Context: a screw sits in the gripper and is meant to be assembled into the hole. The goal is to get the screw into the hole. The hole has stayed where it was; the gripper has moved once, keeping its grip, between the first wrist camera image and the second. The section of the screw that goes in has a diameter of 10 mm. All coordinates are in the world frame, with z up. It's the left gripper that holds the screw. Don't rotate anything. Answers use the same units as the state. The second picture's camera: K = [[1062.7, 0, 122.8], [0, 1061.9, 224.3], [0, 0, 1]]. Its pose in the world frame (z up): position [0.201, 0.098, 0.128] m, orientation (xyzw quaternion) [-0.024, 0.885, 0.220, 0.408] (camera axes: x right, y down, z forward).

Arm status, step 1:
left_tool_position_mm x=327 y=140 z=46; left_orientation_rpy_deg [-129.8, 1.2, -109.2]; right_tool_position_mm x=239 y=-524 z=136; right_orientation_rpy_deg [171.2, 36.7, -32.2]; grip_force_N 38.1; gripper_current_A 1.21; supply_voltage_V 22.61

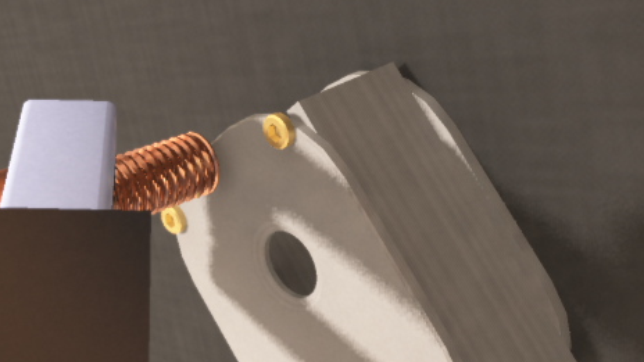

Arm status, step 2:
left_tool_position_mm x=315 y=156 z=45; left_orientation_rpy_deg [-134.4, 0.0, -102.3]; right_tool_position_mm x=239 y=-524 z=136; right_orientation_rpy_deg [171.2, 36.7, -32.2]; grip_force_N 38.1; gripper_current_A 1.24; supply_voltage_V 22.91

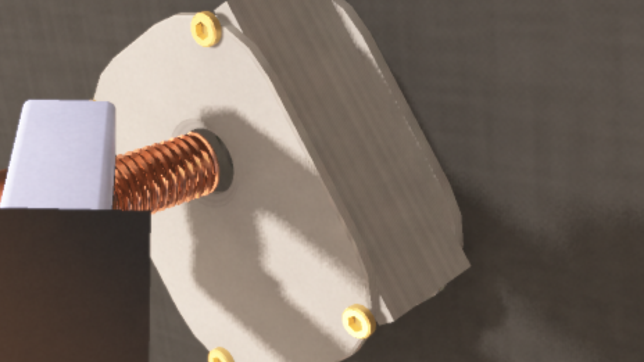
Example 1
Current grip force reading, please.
38.1 N
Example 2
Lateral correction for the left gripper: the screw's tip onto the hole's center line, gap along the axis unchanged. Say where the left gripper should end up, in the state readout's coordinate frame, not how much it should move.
x=316 y=157 z=45
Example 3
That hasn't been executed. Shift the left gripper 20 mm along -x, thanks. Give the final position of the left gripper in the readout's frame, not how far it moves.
x=295 y=156 z=45
